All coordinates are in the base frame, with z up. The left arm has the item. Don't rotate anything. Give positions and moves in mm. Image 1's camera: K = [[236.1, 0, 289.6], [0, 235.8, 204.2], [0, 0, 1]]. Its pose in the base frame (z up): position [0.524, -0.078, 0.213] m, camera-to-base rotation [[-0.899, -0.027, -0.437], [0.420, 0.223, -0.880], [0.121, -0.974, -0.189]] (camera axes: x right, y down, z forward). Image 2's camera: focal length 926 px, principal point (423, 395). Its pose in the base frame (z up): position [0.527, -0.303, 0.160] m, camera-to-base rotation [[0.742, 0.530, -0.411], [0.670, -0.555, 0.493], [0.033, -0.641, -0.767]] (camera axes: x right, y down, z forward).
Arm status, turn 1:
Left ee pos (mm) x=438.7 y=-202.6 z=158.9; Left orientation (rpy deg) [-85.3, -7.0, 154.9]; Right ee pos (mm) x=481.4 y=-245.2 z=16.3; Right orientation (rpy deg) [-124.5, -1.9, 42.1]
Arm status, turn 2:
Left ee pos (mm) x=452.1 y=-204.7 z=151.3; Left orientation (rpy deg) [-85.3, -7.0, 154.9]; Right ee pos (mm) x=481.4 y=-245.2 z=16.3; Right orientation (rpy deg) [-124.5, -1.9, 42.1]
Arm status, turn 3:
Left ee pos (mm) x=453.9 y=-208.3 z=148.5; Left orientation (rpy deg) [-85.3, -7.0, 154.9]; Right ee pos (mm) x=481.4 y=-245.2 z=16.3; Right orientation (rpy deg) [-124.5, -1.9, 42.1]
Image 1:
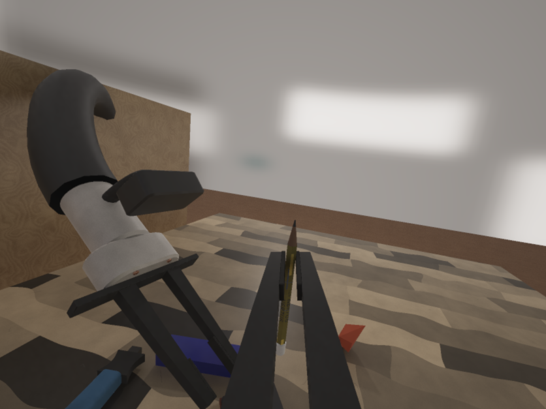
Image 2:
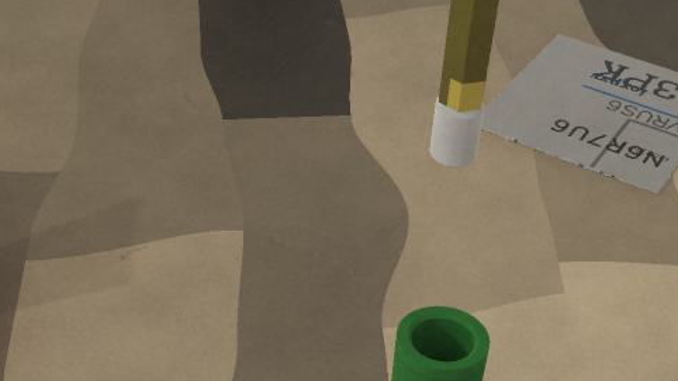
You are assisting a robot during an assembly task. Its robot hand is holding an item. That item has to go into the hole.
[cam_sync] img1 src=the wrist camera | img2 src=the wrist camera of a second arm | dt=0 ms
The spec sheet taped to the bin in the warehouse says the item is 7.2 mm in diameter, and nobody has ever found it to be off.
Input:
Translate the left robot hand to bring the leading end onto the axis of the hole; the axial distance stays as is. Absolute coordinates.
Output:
x=462.7 y=-215.8 z=149.3
